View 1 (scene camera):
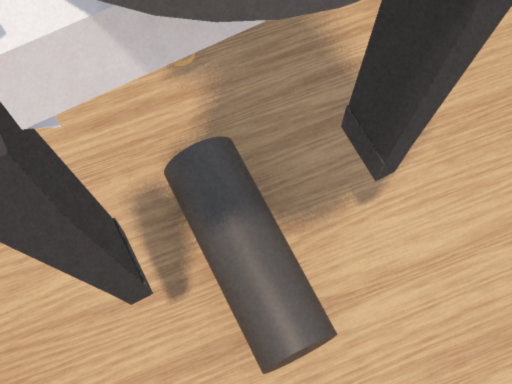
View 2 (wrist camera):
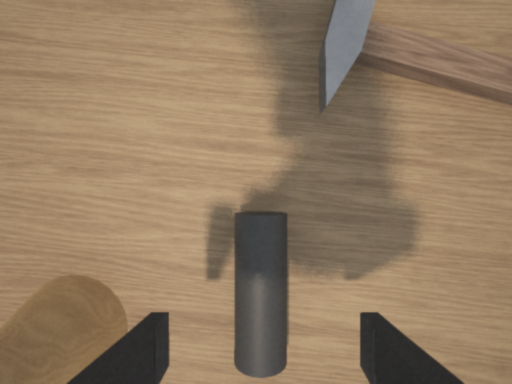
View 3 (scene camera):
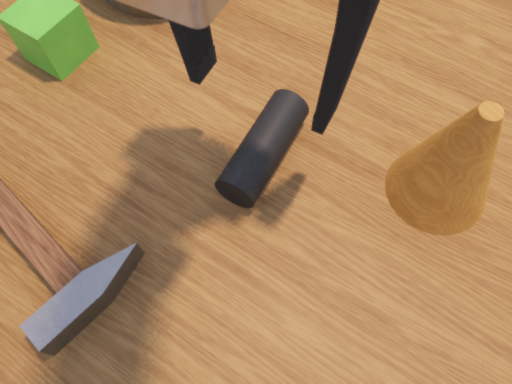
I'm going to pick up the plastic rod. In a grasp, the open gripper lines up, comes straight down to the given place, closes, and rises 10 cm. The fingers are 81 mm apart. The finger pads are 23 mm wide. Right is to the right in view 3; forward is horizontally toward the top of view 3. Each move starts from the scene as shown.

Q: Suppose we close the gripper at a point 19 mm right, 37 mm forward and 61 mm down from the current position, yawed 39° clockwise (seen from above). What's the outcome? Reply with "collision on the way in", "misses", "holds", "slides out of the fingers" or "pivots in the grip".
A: slides out of the fingers

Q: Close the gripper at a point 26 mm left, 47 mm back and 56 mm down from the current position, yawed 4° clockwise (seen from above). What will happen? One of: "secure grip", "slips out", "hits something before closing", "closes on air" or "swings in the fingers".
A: secure grip

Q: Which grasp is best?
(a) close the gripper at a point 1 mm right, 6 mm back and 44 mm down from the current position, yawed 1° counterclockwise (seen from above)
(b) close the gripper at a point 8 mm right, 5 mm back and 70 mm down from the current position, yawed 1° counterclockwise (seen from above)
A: (b)

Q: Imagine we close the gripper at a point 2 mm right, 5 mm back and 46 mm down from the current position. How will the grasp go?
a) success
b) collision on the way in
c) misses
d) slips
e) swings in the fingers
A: d

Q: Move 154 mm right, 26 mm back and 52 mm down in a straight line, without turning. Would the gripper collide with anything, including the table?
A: Yes

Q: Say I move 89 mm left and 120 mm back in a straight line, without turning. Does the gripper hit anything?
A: No.

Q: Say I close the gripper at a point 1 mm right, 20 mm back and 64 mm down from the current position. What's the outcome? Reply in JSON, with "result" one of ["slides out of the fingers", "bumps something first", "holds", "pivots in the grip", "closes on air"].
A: {"result": "holds"}

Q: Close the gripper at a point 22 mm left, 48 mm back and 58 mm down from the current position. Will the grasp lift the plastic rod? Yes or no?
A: Yes

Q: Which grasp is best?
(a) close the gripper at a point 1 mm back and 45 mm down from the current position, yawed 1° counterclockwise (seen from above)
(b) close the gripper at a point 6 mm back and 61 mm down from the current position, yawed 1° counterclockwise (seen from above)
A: (b)

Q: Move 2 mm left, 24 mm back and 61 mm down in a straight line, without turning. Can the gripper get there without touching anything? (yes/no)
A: yes

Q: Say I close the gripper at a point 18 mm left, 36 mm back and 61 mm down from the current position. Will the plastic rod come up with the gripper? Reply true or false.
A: true
